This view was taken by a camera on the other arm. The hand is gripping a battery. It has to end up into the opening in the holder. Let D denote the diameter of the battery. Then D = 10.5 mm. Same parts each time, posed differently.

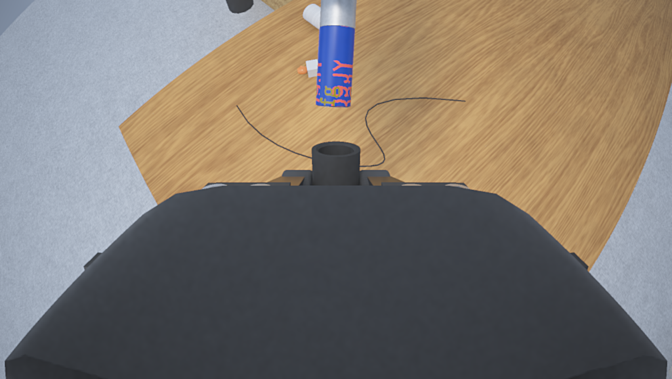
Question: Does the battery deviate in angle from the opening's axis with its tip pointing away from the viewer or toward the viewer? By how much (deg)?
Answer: toward, 8.1 degrees
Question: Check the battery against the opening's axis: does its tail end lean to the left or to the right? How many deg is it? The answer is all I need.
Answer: right, 3.1 degrees
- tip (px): (333, 106)
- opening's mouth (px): (336, 148)
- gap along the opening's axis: 12.7 mm

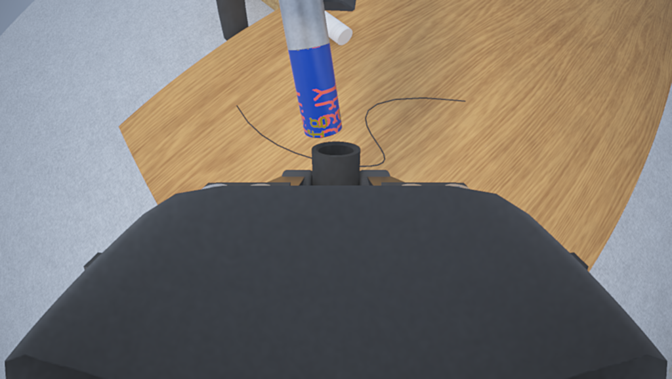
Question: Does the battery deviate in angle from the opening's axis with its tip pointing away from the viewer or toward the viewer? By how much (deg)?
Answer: away, 7.2 degrees
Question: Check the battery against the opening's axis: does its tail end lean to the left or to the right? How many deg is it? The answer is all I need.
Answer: left, 8.3 degrees
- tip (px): (323, 130)
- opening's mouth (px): (336, 148)
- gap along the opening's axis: 7.9 mm

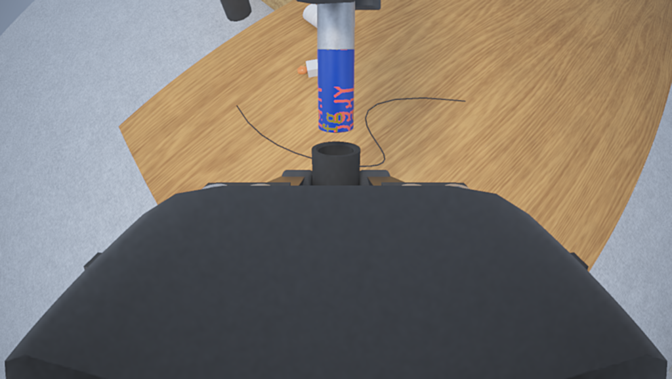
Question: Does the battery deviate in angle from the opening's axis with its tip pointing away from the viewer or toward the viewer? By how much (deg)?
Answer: 0.0 degrees
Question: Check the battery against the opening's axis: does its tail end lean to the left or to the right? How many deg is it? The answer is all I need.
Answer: 0.0 degrees
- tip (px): (335, 128)
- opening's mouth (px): (336, 148)
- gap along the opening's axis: 6.3 mm

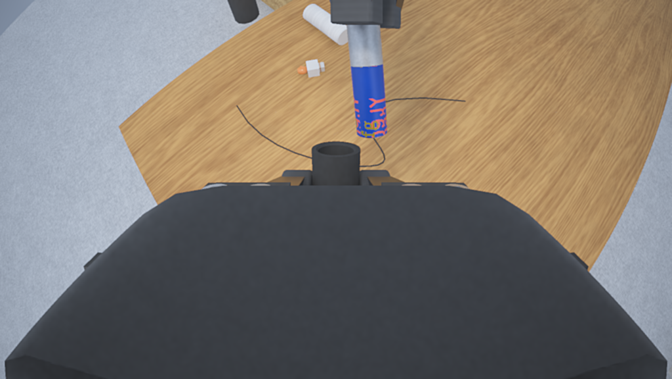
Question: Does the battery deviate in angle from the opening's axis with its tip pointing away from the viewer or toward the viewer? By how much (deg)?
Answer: away, 2.0 degrees
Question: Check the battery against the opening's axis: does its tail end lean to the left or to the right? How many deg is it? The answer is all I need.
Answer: left, 5.9 degrees
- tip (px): (372, 133)
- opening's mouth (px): (336, 148)
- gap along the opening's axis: 1.1 mm

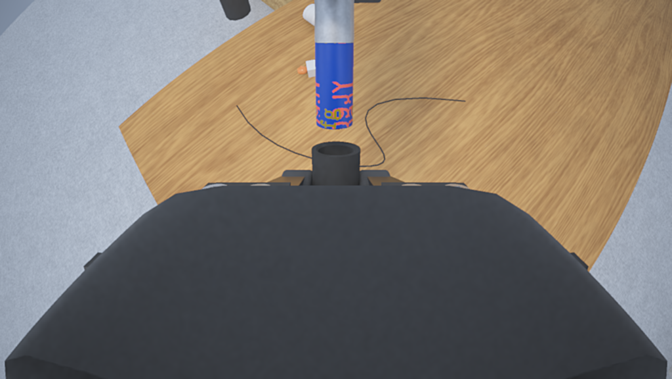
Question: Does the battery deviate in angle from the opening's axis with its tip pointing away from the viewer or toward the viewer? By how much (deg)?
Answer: away, 1.8 degrees
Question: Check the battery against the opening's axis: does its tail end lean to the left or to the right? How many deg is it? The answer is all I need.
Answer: 0.0 degrees
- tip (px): (334, 124)
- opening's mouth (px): (336, 148)
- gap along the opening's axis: 8.2 mm

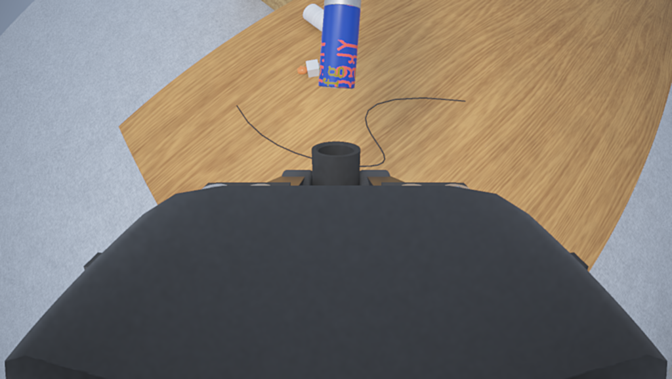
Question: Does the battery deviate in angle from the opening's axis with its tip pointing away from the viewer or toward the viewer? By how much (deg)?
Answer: toward, 7.1 degrees
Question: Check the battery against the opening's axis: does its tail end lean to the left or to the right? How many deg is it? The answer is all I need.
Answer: right, 4.0 degrees
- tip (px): (336, 87)
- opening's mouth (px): (336, 148)
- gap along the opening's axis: 18.6 mm

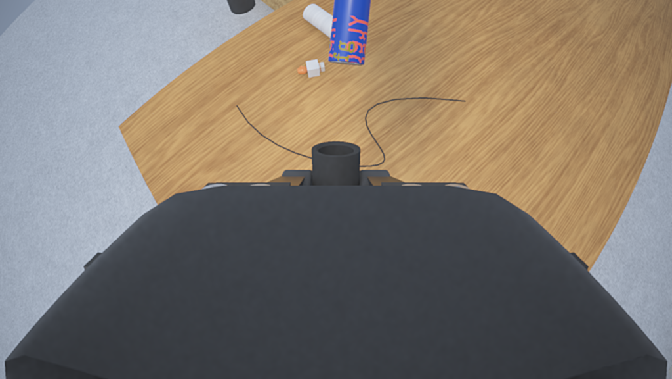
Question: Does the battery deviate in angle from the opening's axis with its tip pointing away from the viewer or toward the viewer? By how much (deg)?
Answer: toward, 7.6 degrees
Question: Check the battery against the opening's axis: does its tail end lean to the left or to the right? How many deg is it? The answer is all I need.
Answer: right, 5.5 degrees
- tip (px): (346, 63)
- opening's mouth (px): (336, 148)
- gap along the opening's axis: 25.6 mm

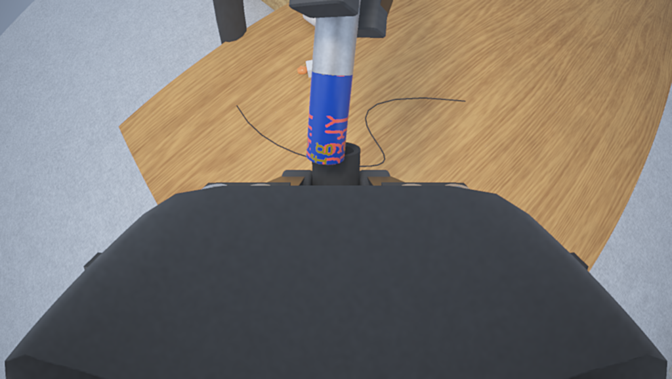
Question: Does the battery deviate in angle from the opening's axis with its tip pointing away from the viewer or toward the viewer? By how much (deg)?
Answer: away, 1.6 degrees
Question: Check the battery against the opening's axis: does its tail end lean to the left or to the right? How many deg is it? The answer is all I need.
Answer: right, 5.0 degrees
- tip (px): (325, 158)
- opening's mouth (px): (336, 148)
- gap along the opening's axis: 0.6 mm
